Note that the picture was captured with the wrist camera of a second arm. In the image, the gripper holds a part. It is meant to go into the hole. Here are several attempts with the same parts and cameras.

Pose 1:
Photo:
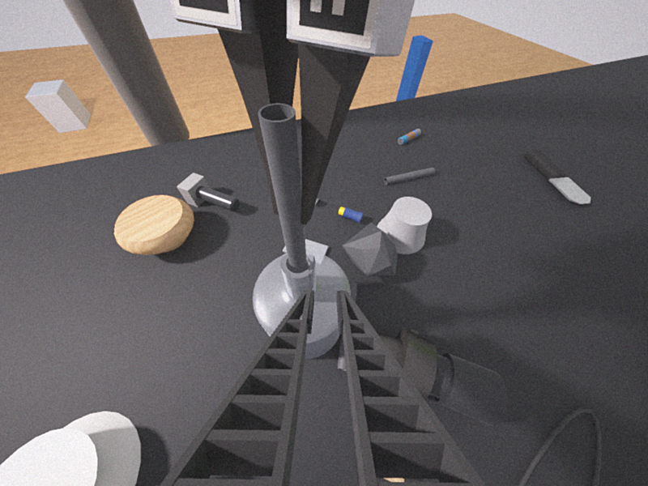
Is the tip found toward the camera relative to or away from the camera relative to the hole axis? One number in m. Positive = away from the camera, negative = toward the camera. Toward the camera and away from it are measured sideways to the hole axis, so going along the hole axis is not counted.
0.0000
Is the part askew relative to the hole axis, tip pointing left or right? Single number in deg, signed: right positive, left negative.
0.0
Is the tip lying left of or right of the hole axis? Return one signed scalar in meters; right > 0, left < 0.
0.0000
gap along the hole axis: 0.0030 m

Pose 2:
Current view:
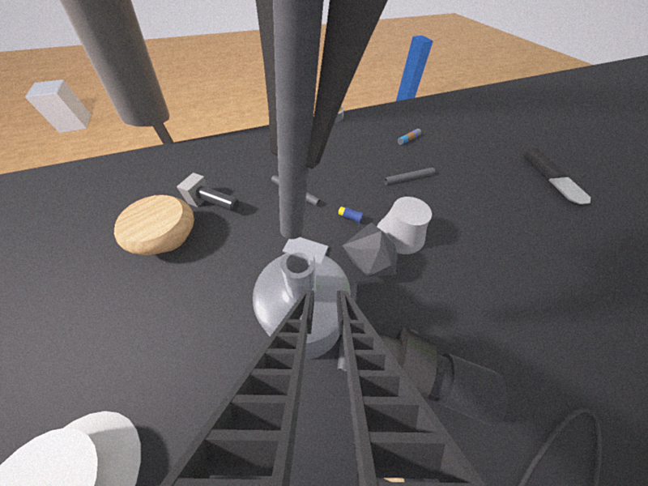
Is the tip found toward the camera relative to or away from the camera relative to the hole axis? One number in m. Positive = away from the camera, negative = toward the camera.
-0.0019
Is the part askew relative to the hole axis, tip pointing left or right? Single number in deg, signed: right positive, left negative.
-6.5
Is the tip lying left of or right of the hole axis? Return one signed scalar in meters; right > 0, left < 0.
-0.0007
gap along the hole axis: 0.0295 m

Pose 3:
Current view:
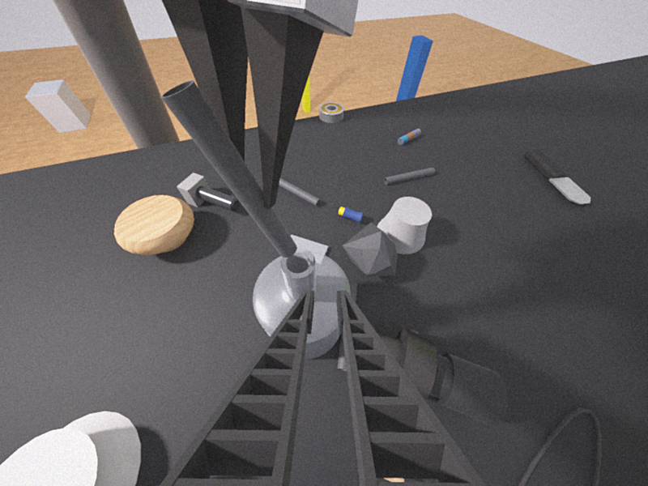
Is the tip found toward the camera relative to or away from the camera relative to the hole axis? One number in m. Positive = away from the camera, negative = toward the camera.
0.0031
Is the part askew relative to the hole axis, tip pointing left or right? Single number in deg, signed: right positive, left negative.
16.0
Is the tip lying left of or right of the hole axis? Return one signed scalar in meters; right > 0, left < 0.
-0.0037
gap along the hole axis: 0.0083 m

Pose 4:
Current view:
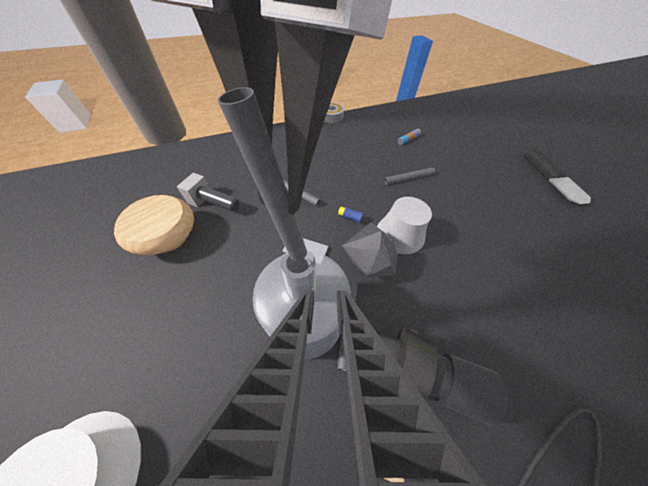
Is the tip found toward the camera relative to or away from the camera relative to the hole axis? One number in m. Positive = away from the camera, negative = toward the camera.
0.0020
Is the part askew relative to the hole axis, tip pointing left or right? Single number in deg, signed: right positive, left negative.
8.2
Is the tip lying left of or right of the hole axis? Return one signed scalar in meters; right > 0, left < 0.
0.0007
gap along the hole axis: 0.0058 m

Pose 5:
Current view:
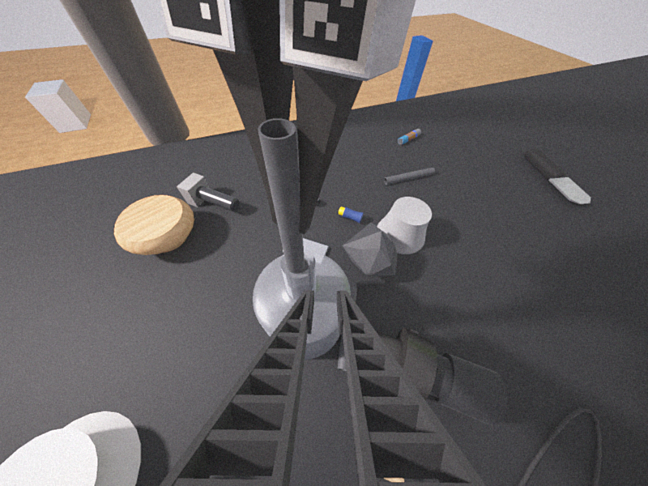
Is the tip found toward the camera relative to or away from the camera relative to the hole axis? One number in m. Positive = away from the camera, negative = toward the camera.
-0.0018
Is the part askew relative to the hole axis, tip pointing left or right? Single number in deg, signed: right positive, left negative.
-0.7
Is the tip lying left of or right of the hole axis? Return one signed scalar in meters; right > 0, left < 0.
-0.0014
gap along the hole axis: 0.0008 m
